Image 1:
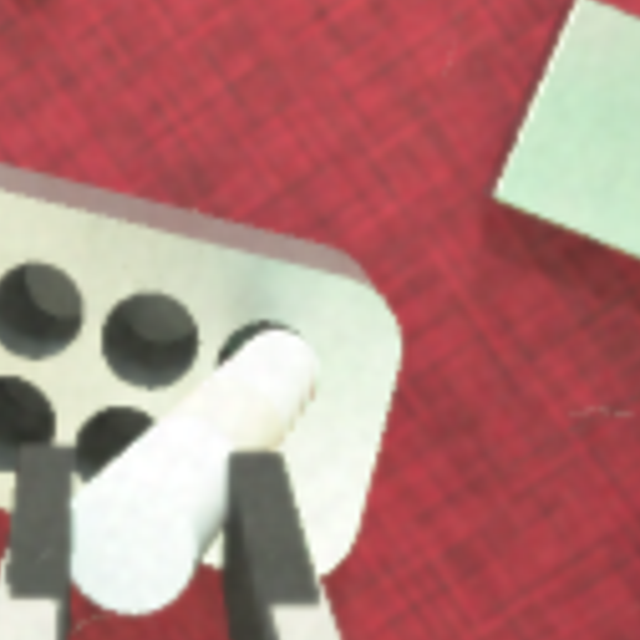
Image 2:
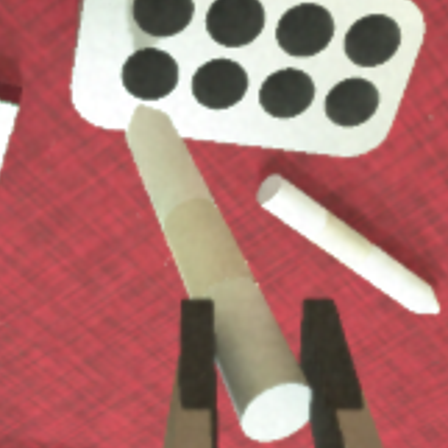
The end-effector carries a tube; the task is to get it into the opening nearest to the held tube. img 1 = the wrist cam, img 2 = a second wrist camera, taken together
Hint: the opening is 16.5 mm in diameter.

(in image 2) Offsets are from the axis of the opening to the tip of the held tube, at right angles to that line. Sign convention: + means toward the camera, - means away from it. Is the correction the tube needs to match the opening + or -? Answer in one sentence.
The correction is +.
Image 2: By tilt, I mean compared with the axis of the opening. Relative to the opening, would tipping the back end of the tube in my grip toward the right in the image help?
No
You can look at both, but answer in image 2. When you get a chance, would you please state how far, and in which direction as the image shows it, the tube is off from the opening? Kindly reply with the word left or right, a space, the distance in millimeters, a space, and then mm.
left 3.7 mm
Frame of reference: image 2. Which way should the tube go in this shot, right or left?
It should go right.
